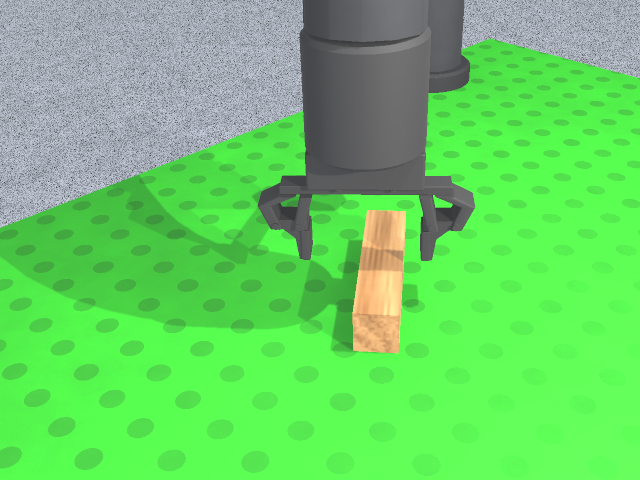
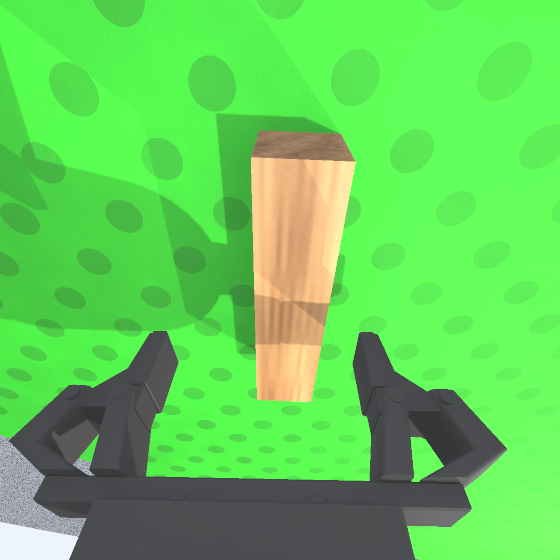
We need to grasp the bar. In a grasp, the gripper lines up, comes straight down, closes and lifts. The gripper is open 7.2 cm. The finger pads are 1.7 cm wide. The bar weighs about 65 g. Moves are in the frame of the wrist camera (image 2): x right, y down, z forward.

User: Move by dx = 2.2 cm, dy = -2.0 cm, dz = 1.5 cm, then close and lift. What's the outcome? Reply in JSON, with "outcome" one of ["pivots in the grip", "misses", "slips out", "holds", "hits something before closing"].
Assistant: {"outcome": "holds"}

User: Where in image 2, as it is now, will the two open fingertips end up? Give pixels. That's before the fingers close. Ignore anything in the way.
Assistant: (234, 296) and (397, 296)

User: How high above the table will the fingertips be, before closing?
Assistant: 1.5 cm

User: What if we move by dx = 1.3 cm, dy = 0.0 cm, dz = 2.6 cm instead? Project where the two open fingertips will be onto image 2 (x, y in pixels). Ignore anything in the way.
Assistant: (218, 335) and (368, 336)
